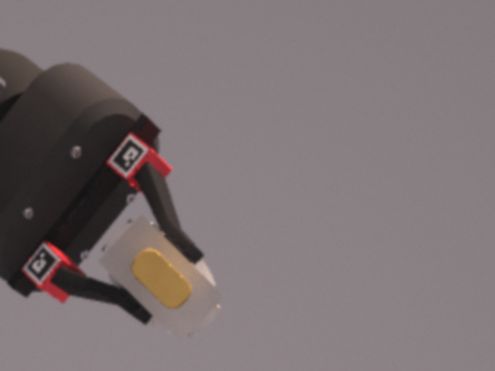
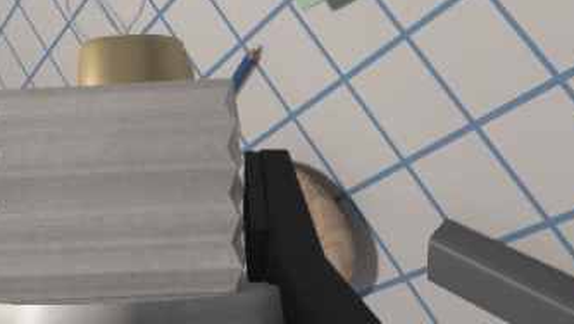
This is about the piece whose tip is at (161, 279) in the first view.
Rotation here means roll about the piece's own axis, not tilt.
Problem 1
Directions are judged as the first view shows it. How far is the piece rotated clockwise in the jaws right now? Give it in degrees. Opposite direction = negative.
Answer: 4
